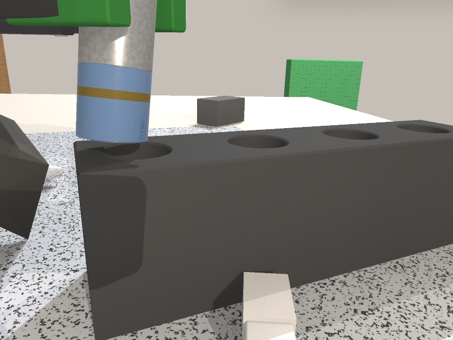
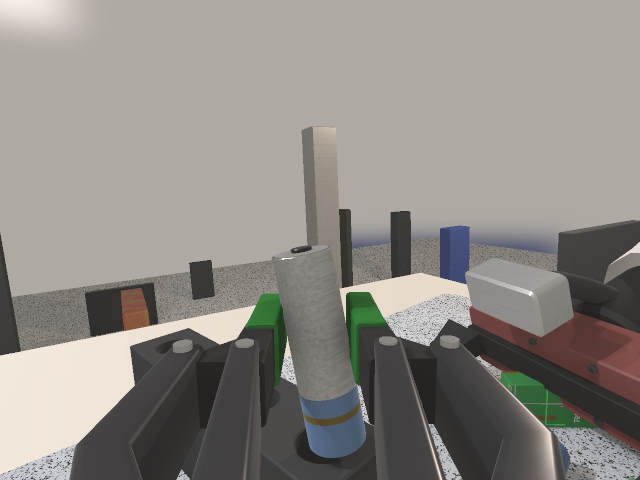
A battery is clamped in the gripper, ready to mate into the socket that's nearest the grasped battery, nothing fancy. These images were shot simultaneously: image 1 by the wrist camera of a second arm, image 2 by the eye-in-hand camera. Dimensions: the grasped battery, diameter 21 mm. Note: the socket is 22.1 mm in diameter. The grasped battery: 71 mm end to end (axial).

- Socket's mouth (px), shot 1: [135, 149]
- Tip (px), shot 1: [112, 138]
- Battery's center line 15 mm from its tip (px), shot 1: [115, 88]
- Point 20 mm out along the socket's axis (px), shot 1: [132, 85]
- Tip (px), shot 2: [337, 438]
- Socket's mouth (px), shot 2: [324, 441]
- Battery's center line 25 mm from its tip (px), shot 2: [325, 374]
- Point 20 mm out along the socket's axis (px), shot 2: [321, 392]
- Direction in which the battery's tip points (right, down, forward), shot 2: [0.18, 0.98, 0.11]
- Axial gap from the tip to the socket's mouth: 4.3 mm
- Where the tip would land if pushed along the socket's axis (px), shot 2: [338, 449]
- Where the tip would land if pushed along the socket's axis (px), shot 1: [113, 151]

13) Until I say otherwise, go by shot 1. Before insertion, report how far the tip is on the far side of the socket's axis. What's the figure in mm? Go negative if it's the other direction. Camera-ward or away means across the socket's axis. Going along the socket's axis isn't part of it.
-1.3

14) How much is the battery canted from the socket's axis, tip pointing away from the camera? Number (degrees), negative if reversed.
-5

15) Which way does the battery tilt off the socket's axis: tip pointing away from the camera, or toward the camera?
Toward

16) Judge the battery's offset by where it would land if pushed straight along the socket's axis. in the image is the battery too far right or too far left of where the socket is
too far left

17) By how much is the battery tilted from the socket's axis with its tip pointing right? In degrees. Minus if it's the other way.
-6

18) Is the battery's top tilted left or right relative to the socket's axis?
Right
